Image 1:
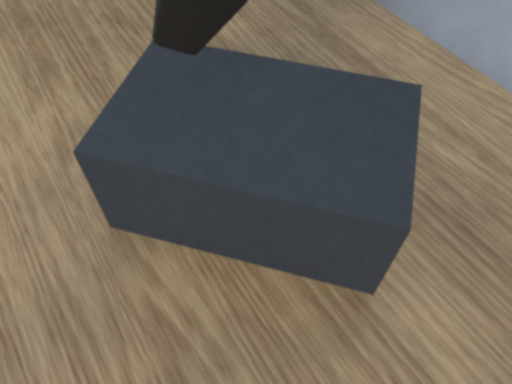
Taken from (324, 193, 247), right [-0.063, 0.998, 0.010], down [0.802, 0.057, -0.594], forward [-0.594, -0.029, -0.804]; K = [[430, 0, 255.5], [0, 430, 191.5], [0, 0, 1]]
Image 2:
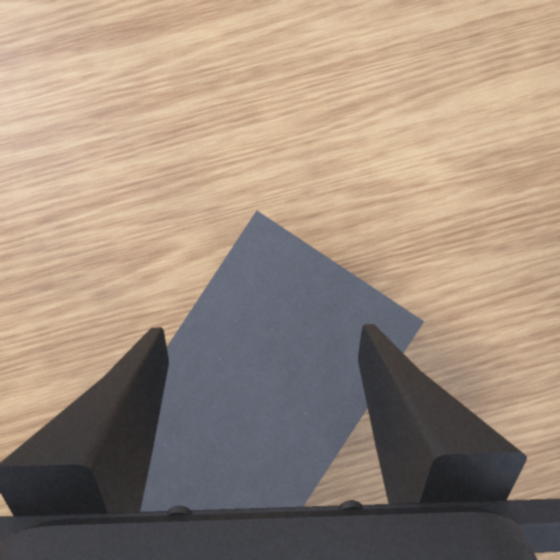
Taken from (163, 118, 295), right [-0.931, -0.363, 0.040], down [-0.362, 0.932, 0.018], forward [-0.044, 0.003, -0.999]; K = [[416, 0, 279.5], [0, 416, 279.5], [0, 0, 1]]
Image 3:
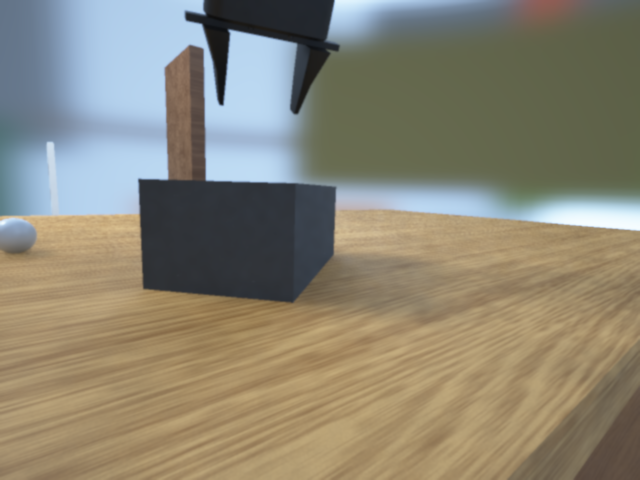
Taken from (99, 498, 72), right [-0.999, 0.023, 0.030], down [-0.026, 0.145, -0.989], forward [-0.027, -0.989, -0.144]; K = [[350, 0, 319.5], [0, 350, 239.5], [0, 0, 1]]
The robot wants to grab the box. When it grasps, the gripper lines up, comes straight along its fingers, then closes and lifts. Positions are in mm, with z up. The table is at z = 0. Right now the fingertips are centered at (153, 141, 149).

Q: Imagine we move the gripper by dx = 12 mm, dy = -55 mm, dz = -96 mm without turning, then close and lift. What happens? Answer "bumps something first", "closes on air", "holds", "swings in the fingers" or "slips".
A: bumps something first

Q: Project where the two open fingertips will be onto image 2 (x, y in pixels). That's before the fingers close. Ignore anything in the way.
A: (220, 220) and (337, 219)

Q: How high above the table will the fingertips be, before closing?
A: 53 mm
